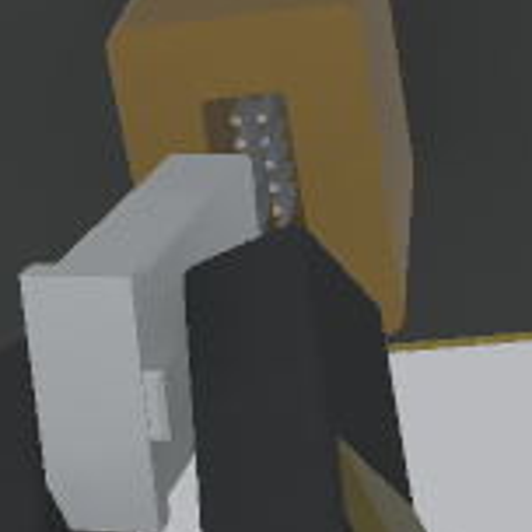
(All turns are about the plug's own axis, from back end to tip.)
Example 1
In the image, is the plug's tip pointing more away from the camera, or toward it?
away

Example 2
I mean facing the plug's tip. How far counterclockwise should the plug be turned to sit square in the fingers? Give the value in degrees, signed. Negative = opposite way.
-23

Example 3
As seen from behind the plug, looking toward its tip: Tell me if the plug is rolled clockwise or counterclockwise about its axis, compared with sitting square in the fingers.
clockwise

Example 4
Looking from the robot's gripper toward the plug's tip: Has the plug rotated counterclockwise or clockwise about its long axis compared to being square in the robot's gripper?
clockwise
